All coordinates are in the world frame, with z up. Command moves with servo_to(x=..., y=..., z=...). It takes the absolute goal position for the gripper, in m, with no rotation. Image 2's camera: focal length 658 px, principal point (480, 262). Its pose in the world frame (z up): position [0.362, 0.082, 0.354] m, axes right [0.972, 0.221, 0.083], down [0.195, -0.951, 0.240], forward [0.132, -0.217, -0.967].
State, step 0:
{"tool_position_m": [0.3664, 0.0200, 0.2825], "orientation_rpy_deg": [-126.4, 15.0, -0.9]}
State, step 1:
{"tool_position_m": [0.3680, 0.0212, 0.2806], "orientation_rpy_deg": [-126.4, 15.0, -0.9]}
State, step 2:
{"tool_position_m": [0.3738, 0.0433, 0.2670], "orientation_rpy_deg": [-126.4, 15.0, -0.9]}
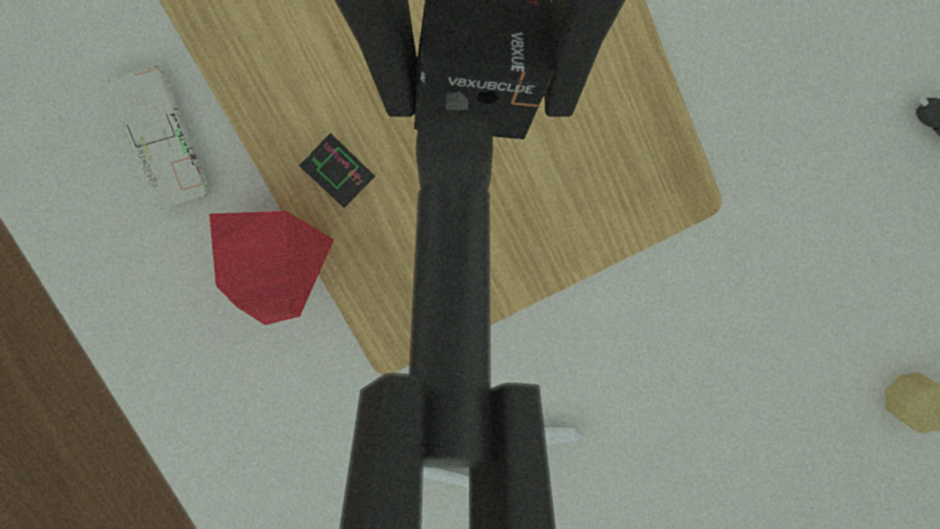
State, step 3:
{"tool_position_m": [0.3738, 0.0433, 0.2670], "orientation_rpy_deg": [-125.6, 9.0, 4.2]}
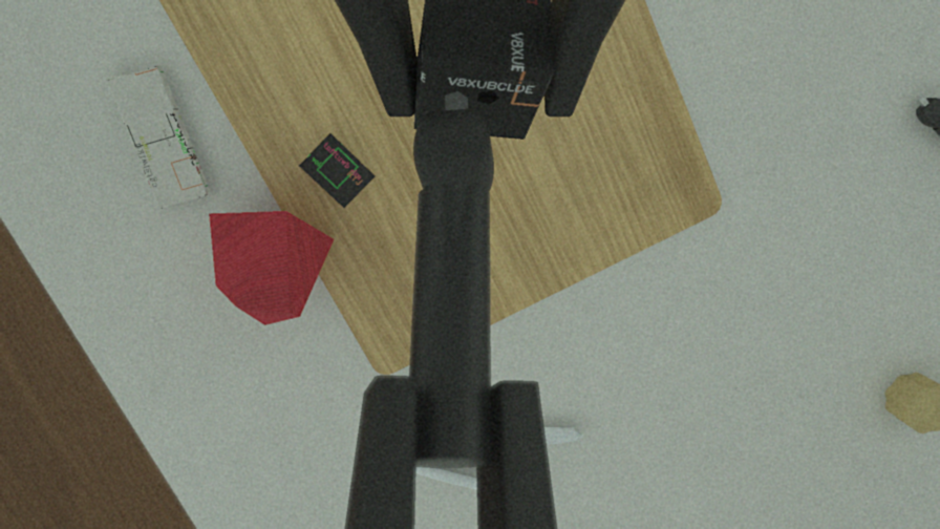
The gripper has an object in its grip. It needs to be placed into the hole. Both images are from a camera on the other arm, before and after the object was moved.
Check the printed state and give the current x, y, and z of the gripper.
[0.3738, 0.0433, 0.2670]
